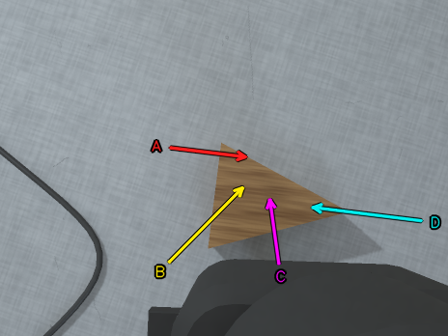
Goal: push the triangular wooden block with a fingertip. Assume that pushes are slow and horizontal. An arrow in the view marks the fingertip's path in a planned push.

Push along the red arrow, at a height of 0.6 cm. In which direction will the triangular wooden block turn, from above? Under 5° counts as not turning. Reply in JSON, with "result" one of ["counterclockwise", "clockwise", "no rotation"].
{"result": "clockwise"}

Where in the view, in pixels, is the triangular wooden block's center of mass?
(258, 200)

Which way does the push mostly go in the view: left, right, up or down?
right

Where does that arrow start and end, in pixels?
From (170, 147) to (245, 156)
